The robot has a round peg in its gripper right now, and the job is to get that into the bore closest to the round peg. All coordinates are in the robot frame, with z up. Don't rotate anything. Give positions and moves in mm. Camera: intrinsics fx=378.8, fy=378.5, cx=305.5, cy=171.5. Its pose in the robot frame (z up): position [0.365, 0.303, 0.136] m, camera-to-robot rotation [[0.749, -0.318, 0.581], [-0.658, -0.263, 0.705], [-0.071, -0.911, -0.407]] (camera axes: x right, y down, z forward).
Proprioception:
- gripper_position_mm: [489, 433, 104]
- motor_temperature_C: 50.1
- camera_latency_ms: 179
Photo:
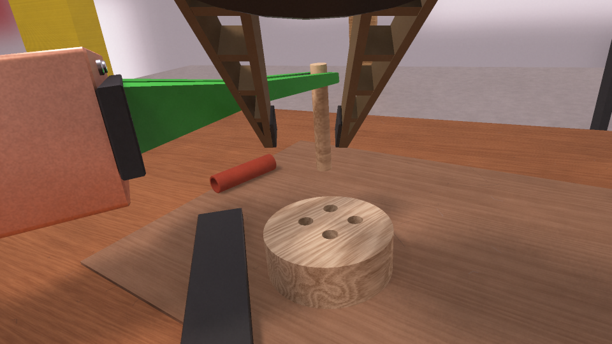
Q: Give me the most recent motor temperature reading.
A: 50.1 C
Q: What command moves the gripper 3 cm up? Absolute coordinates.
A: [489, 433, 134]
